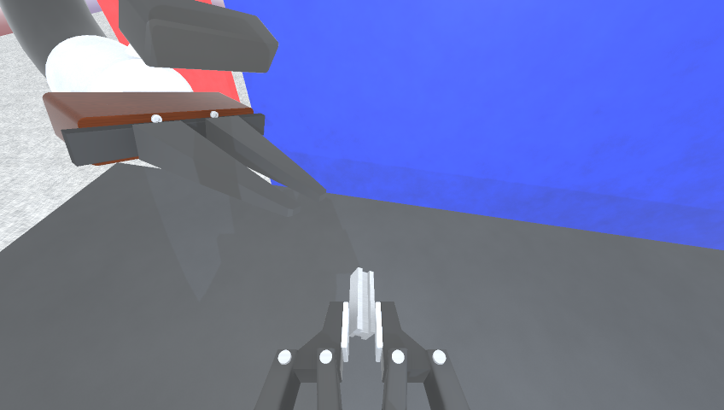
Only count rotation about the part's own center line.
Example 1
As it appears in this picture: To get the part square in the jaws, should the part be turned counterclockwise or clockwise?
Counterclockwise

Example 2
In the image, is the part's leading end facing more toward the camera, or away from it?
Away
